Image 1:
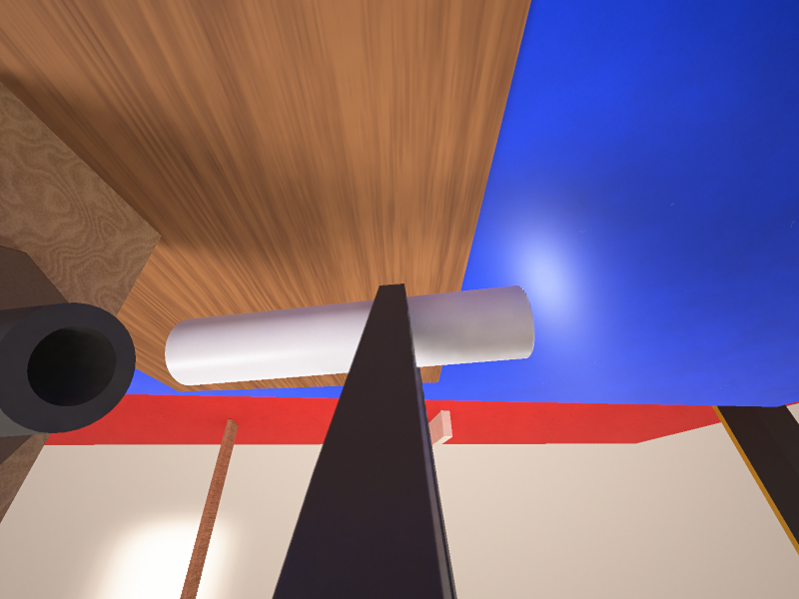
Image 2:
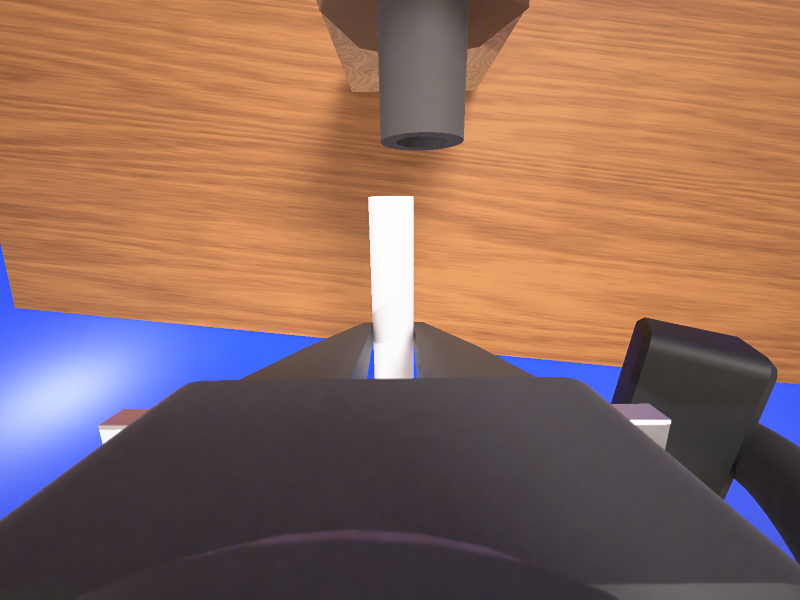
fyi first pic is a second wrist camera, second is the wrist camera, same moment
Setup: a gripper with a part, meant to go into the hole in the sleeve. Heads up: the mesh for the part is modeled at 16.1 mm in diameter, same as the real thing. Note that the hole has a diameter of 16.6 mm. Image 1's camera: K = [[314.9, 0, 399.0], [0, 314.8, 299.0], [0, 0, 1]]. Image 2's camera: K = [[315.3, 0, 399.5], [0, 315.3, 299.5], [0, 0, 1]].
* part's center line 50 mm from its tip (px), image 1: [395, 332]
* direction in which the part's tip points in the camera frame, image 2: [-0.01, -0.96, -0.26]

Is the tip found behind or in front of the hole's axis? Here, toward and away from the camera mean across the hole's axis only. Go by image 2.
behind
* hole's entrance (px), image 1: [77, 365]
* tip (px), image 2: [390, 197]
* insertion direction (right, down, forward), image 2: [-0.01, -0.96, -0.26]
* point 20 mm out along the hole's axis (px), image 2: [421, 207]
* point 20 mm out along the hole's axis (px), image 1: [164, 357]
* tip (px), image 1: [192, 351]
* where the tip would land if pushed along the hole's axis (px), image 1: [131, 356]
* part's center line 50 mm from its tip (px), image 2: [393, 329]
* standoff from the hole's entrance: 16.3 mm
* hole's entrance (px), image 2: [421, 142]
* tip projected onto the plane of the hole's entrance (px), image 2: [390, 146]

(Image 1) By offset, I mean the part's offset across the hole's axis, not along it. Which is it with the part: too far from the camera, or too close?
Too far from the camera, 12.2 mm.

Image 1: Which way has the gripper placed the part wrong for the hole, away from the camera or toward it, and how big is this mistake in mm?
Away from the camera, 12.2 mm.
